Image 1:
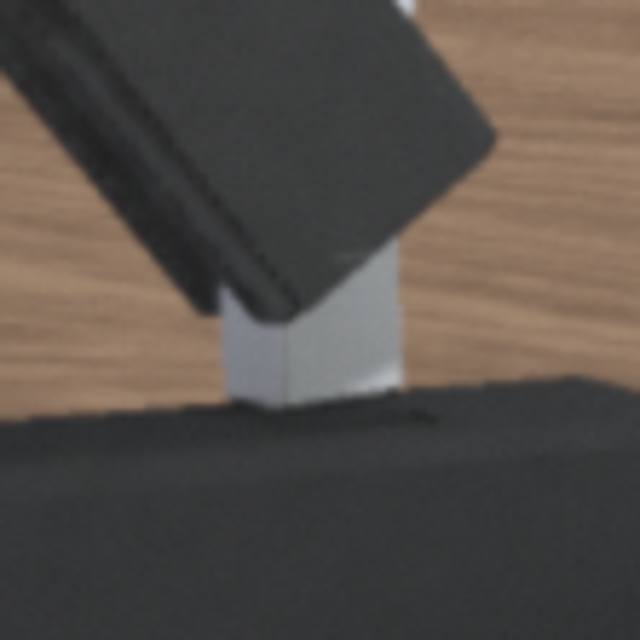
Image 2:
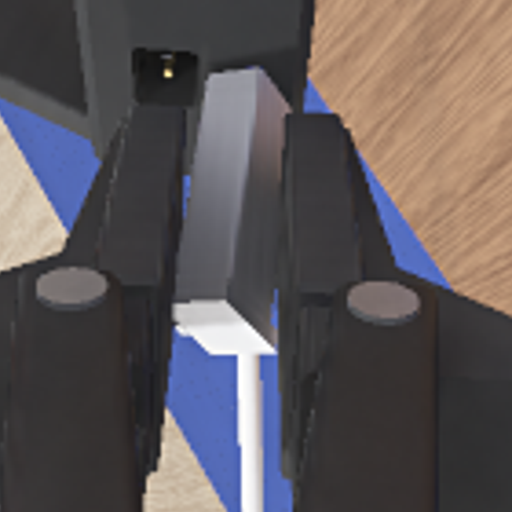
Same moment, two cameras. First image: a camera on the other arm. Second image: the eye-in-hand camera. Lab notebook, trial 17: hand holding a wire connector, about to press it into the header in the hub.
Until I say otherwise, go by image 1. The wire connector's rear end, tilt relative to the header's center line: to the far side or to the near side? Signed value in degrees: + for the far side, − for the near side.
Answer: -3
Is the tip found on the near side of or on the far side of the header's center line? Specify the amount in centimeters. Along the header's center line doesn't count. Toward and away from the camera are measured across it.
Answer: 0.81 cm to the far side
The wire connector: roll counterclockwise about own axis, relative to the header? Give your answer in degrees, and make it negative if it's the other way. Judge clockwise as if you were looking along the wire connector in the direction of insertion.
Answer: 25
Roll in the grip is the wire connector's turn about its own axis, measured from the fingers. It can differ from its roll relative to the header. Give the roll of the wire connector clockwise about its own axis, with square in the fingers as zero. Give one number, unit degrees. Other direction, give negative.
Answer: -25
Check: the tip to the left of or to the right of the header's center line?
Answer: Left
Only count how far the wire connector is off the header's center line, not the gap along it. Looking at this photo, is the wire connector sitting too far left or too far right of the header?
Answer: It's sitting too far left.
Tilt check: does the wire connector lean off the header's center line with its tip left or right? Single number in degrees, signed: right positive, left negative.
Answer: -1
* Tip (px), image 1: (313, 394)
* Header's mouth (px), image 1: (343, 421)
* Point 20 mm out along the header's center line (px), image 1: (328, 40)
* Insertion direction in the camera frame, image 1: [0.04, 1.00, 0.08]
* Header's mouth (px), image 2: (165, 78)
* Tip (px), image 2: (253, 94)
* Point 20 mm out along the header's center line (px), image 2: (139, 278)
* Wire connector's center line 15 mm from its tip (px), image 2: (231, 241)
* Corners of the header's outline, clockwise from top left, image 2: (130, 47), (199, 52), (199, 108), (134, 103)
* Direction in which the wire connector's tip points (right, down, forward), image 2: [0.13, -0.81, 0.58]
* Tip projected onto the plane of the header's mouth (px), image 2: (253, 89)
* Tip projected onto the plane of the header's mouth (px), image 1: (313, 403)
